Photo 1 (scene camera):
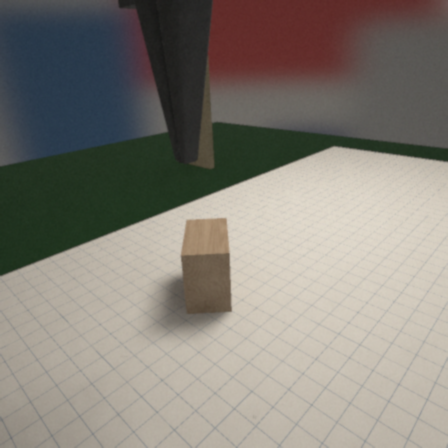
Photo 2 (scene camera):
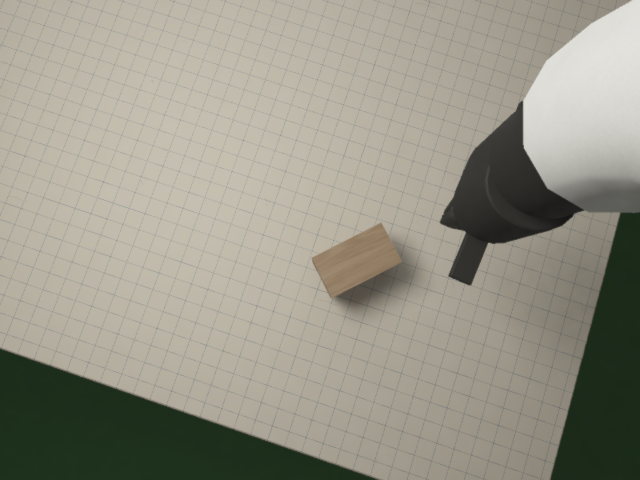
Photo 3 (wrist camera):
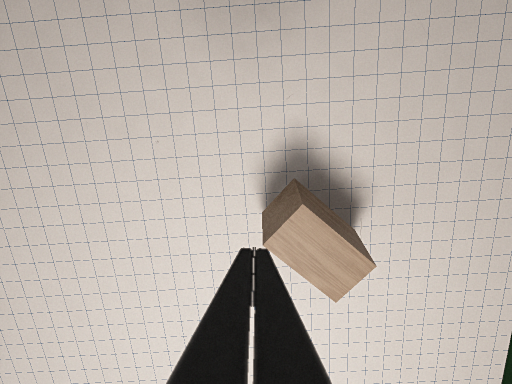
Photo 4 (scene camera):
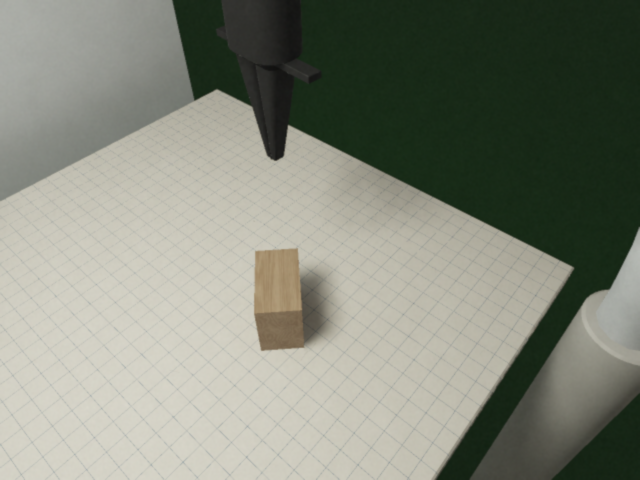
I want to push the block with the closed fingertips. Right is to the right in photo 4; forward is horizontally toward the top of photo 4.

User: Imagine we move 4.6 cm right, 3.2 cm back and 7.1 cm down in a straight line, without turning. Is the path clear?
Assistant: Yes
